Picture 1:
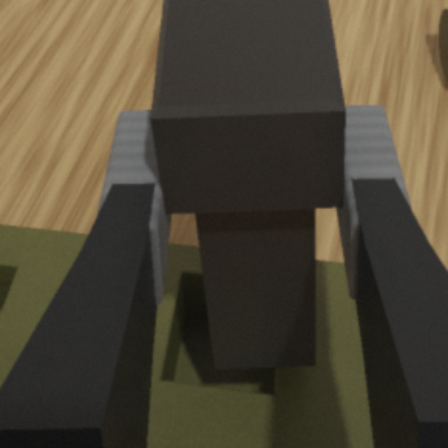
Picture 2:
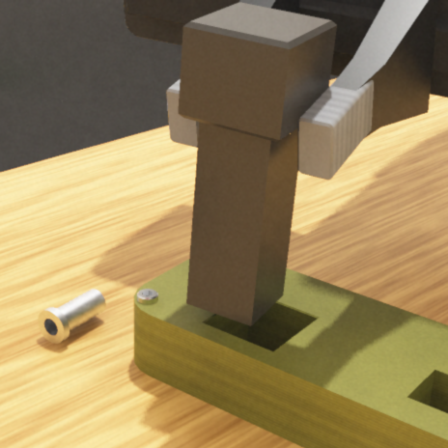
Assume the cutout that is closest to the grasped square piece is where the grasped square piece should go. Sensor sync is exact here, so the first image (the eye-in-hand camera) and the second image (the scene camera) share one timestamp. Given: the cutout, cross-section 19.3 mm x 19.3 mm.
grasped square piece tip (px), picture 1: [263, 316]
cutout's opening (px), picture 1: [224, 328]
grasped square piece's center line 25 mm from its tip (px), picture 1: [258, 230]
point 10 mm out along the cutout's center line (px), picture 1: [223, 296]
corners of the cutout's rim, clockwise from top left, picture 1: [181, 271], [283, 282], [274, 394], [160, 379]
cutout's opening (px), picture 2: [261, 319]
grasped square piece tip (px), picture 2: [235, 299]
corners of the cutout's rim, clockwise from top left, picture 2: [203, 322], [250, 291], [317, 317], [273, 350]
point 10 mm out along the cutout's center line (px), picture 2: [263, 282]
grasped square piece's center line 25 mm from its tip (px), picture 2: [244, 203]
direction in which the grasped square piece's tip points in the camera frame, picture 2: [-0.07, 0.89, 0.45]
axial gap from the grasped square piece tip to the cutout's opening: 0.0034 m
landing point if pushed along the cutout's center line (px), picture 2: [234, 312]
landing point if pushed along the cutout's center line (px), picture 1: [263, 327]
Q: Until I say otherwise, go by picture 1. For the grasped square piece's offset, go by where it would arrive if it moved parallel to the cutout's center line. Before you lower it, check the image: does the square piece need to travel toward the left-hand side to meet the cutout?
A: Yes
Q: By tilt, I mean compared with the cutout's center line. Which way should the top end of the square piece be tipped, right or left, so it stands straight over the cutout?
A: It should be tipped right.
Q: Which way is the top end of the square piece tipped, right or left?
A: It's tipped left.
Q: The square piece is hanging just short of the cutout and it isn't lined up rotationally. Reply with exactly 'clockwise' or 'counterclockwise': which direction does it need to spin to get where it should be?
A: clockwise
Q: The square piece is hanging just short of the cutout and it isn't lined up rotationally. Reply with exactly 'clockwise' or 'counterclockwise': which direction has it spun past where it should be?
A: counterclockwise
